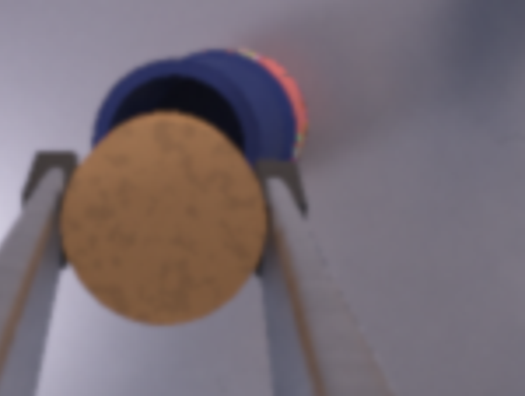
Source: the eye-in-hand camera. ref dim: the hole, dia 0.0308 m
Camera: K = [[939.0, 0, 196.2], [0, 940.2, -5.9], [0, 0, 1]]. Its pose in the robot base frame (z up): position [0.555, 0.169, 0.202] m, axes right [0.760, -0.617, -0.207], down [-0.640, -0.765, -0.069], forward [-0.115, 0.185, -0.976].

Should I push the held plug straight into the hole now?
No. Tilt the held plug's tail end 13° left and 2° up in the image, pivoting on its leading end. Shift the held plug 2 mm left and 6 mm up in the image. Then guide it straight in.
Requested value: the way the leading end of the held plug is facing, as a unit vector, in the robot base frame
[-0.16, 0.17, -0.97]
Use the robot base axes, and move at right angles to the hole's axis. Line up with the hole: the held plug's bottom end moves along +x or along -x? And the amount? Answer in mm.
+x, 2 mm
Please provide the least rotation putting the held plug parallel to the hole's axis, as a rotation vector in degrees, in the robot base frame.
[-10, -9, 0]
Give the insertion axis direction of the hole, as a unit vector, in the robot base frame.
[0.00, 0.00, -1.00]
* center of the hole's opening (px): x=174, y=145
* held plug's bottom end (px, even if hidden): x=165, y=180
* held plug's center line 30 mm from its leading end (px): x=164, y=210
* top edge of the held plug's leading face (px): x=165, y=122
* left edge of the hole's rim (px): x=106, y=144
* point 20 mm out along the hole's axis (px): x=151, y=154
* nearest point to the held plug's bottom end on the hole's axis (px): x=158, y=152
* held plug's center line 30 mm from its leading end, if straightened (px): x=123, y=202
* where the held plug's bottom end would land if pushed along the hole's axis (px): x=182, y=172
